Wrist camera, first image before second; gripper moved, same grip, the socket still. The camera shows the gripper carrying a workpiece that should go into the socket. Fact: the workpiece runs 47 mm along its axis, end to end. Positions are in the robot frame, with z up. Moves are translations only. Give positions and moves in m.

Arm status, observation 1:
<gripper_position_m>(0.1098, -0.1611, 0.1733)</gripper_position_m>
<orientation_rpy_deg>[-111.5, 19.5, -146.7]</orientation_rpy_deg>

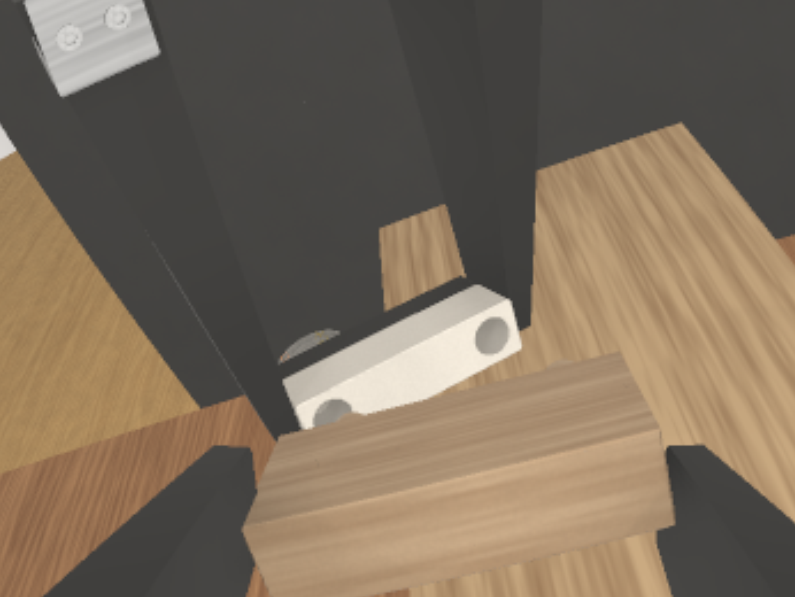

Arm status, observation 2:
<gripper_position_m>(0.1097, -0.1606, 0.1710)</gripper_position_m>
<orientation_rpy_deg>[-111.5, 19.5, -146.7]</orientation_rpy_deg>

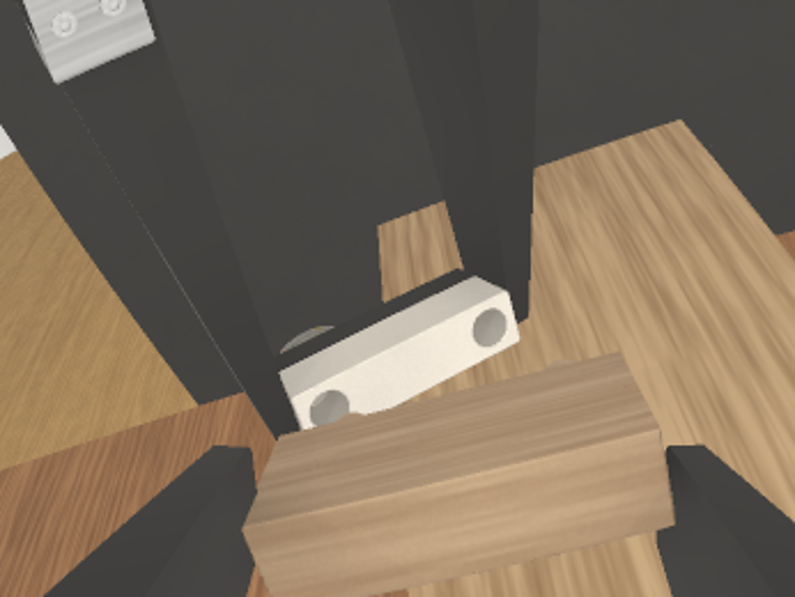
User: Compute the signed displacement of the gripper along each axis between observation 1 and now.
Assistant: (-0.0001, 0.0005, -0.0023)
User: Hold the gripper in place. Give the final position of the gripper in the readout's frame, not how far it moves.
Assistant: (0.1097, -0.1606, 0.1710)
